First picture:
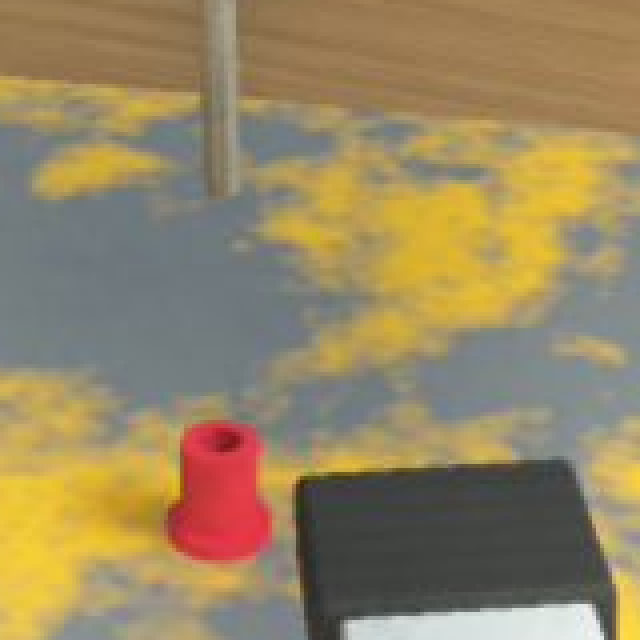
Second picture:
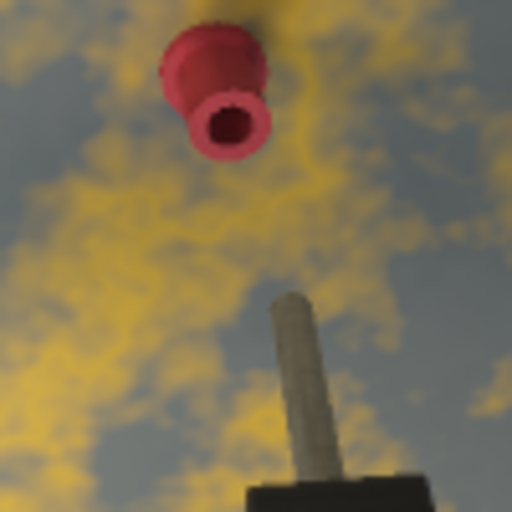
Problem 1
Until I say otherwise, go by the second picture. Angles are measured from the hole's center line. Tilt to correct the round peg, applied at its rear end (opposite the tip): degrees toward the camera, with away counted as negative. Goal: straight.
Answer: -3.5°

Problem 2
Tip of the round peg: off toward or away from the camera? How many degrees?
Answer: Away, 3.5°

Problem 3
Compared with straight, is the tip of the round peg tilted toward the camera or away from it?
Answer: The tip is tilted 3.5° away from the camera.

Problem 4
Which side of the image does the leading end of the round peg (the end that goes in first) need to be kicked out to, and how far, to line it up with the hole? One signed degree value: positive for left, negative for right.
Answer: 4.5°
